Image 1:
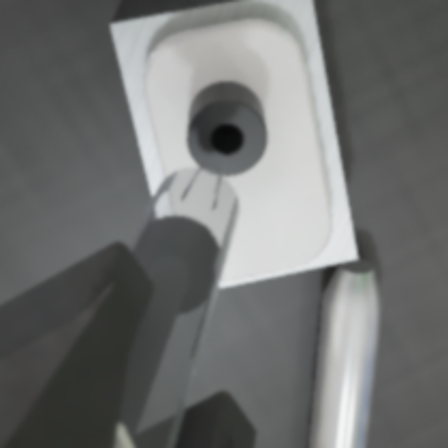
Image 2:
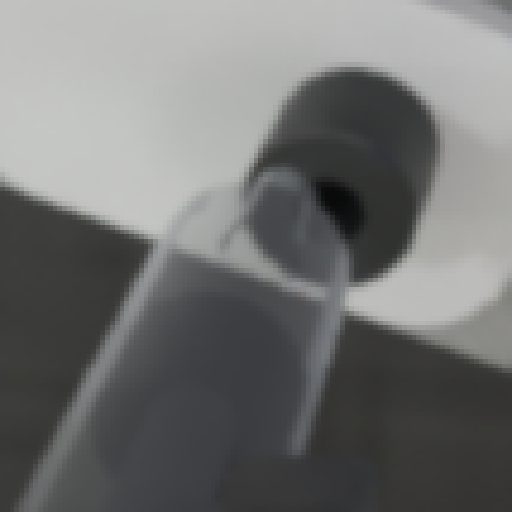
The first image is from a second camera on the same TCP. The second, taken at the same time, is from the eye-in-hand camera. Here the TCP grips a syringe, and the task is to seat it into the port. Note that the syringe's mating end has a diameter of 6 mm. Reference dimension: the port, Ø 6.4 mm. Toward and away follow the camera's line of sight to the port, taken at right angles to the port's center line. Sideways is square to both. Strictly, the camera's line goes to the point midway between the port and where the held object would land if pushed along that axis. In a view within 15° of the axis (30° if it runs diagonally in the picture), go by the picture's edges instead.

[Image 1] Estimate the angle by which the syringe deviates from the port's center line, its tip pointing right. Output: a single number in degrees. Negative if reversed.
+8
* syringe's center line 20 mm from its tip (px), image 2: [242, 298]
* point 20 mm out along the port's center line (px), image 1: [229, 179]
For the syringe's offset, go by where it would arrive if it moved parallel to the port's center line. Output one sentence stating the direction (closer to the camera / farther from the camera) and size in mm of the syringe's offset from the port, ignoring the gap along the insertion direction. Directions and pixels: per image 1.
The syringe is 4.3 mm farther from the camera.
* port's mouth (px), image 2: [328, 212]
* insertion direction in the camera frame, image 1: [-0.14, -0.29, 0.95]
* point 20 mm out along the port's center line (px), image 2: [274, 337]
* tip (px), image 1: [209, 174]
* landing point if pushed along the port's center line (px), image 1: [209, 161]
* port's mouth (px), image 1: [227, 139]
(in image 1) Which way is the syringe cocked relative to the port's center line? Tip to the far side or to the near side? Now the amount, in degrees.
far side, 1°
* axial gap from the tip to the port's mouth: 0.0069 m
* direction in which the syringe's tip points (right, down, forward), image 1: [0.00, -0.28, 0.96]
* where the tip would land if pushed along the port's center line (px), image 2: [302, 158]
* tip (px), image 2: [283, 196]
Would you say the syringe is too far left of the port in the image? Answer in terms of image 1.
Yes
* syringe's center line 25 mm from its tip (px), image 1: [186, 232]
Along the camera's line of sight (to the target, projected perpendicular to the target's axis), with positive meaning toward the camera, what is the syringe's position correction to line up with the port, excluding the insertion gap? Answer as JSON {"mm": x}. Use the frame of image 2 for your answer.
{"mm": -3.8}
